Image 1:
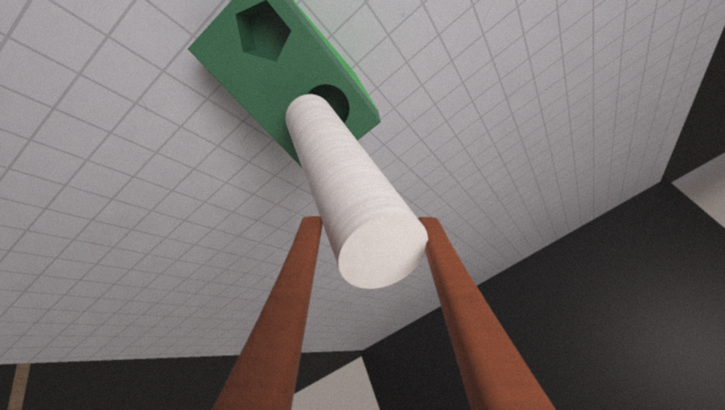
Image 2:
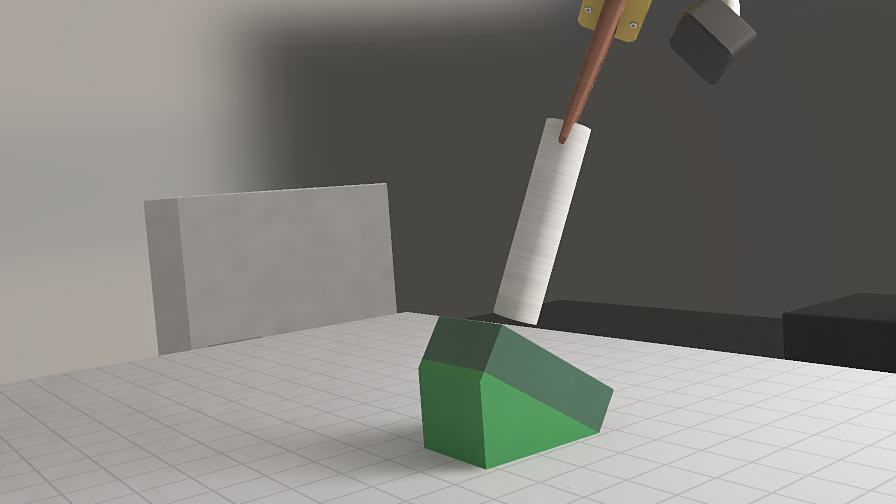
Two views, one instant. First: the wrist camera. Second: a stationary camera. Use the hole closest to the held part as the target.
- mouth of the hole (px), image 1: [326, 108]
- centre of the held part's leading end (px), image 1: [309, 118]
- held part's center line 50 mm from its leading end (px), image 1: [330, 156]
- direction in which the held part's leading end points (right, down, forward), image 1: [-0.30, -0.53, 0.79]
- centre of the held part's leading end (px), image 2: [514, 317]
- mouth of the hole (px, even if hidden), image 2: [511, 339]
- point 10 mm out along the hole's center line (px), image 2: [518, 323]
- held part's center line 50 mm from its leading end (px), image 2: [538, 234]
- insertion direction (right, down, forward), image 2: [-0.37, 0.90, -0.25]
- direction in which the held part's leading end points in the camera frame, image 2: [-0.27, 0.96, 0.03]
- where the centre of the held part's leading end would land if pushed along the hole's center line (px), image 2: [506, 340]
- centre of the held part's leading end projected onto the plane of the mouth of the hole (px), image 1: [312, 112]
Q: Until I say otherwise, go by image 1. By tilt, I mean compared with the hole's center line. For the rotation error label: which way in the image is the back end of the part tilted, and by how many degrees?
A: Right, 17°
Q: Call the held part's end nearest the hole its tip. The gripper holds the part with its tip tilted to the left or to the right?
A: The tip is tilted to the left.
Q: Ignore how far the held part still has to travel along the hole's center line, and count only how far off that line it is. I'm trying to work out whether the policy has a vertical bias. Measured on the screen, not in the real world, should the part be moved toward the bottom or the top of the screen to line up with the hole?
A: Top
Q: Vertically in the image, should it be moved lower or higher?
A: Higher
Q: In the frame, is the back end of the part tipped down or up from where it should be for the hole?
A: down
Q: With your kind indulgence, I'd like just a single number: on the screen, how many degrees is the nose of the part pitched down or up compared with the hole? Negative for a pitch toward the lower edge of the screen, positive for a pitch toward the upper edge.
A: +5°
